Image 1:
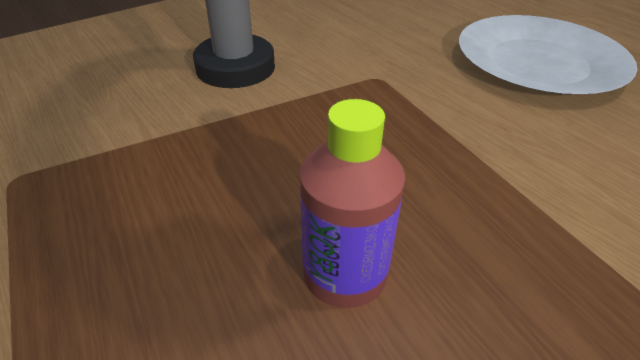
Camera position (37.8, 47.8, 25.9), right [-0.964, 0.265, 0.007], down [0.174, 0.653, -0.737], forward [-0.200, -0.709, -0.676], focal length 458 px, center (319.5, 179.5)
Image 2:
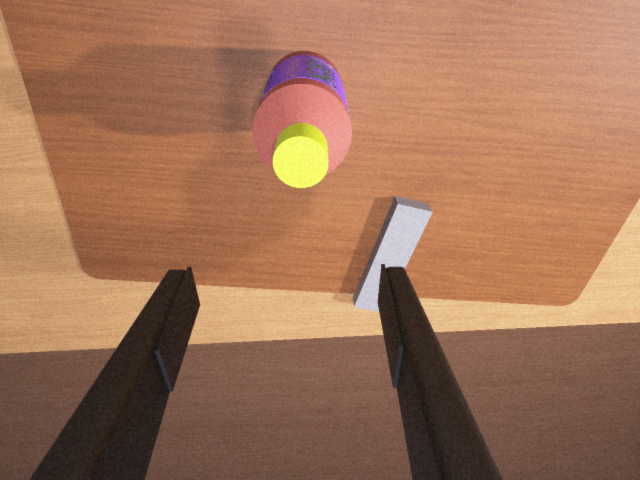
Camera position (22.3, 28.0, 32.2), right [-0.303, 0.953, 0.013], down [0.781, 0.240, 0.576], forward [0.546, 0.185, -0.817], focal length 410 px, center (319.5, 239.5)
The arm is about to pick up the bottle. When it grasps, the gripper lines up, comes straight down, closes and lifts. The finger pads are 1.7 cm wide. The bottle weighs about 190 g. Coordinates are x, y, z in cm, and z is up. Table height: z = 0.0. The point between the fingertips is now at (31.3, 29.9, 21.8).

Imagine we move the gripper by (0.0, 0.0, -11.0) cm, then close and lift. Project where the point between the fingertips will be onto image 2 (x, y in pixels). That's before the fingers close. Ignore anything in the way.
(297, 151)

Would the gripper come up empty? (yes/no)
no
